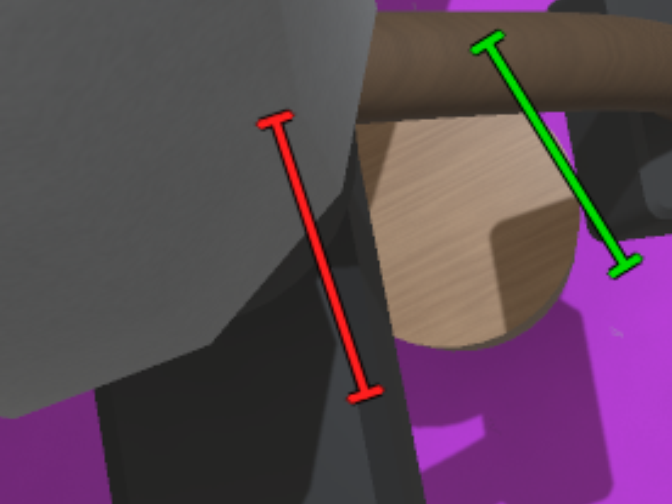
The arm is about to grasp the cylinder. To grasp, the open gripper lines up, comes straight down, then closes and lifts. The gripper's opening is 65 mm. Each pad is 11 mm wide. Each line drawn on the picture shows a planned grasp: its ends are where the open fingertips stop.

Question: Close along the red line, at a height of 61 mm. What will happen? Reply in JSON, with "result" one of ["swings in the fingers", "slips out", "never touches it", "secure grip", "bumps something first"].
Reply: {"result": "never touches it"}
